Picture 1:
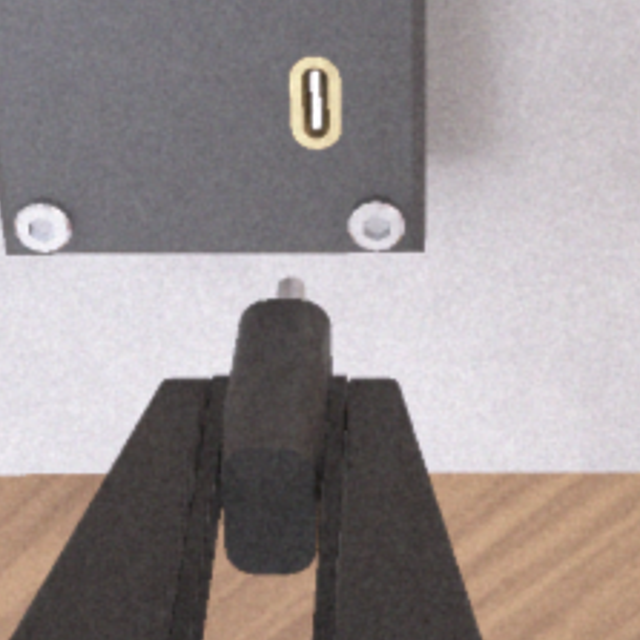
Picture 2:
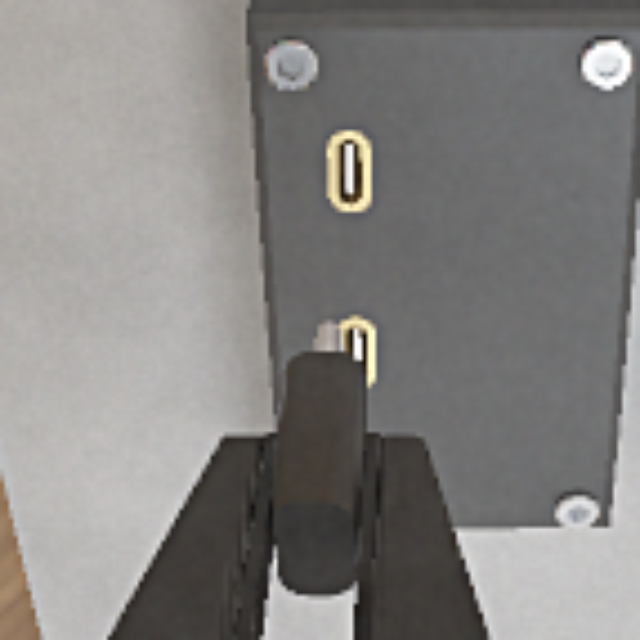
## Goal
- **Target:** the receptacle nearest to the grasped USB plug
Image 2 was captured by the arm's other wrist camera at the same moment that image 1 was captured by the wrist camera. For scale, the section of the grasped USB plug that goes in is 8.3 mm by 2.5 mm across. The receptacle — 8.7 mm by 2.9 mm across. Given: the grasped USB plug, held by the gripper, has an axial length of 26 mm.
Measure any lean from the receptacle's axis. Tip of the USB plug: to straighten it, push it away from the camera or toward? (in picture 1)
Toward
